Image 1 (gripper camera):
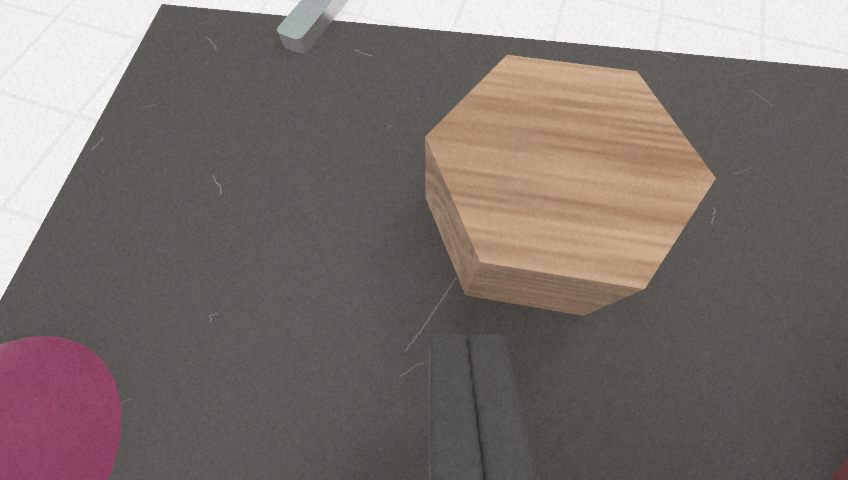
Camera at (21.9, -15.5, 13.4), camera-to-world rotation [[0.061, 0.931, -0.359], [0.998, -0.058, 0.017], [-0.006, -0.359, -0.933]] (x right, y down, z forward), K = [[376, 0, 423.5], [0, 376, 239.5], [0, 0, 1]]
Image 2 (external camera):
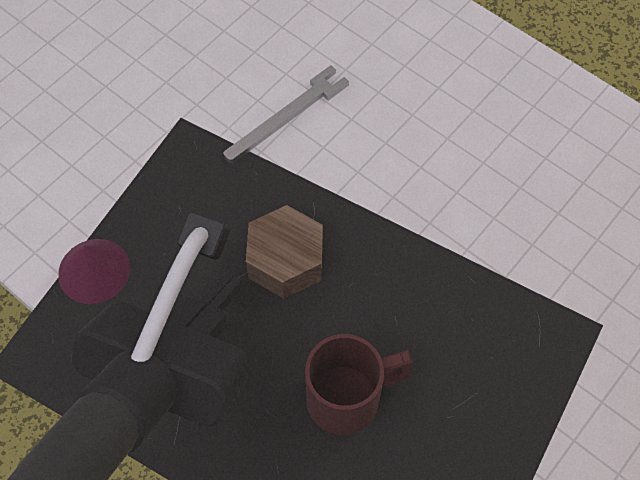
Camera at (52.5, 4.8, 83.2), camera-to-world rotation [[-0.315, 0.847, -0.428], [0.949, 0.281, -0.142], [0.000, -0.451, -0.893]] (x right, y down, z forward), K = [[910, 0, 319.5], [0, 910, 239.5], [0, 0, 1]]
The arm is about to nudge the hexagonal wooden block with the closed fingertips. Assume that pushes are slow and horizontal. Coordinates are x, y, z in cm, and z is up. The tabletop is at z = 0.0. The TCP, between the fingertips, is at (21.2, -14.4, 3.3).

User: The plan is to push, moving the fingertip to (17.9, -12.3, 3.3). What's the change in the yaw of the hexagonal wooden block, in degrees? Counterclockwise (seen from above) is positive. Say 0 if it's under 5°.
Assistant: 0
